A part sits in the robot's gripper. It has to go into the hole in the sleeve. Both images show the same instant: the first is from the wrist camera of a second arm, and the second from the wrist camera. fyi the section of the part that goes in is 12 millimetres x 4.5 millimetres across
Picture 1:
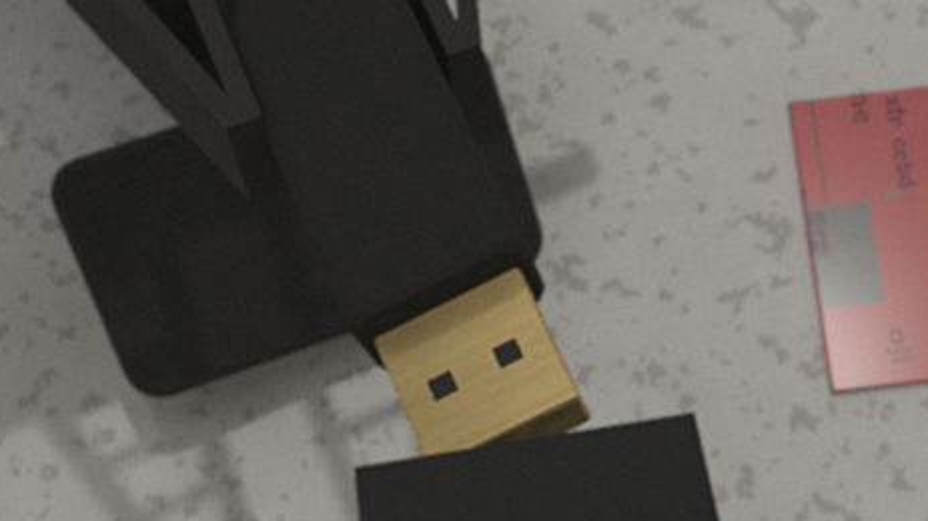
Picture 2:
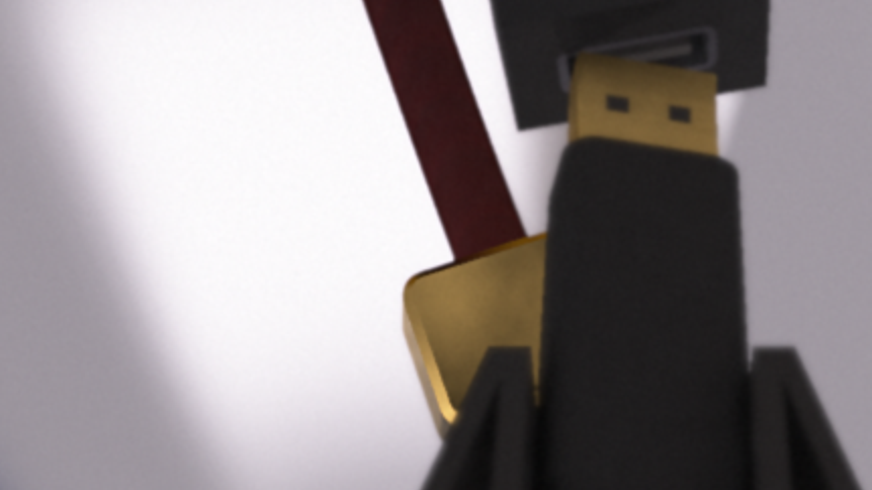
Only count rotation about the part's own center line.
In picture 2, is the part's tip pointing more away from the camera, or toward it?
away
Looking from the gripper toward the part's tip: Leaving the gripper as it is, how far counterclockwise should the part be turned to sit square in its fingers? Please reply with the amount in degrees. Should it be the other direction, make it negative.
13
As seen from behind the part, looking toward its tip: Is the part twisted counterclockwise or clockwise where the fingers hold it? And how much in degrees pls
13° clockwise
